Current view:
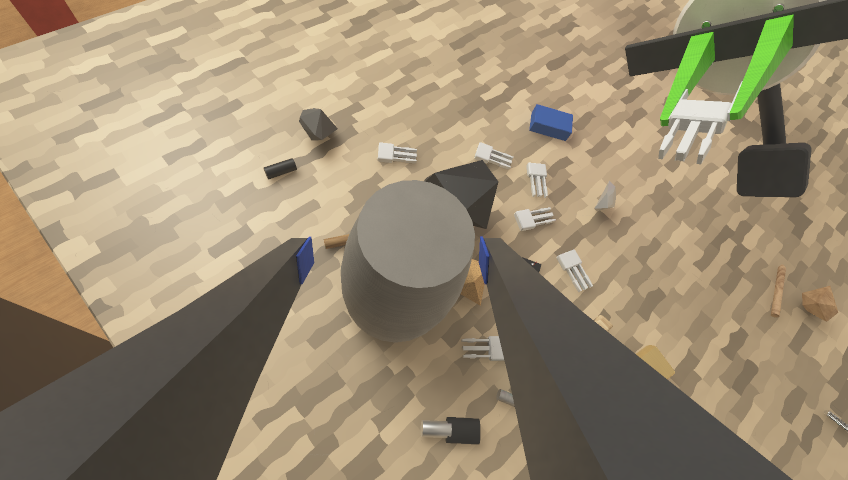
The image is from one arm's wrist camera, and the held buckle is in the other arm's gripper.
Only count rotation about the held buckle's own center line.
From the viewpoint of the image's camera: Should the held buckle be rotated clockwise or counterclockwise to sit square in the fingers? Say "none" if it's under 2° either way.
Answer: counterclockwise

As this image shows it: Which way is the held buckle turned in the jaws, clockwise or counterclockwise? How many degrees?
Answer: clockwise, 13°

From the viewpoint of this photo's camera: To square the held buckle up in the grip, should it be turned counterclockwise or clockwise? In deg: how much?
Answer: counterclockwise, 13°

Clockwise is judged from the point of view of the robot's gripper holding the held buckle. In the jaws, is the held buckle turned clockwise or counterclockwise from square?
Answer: counterclockwise

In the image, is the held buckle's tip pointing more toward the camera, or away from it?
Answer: toward
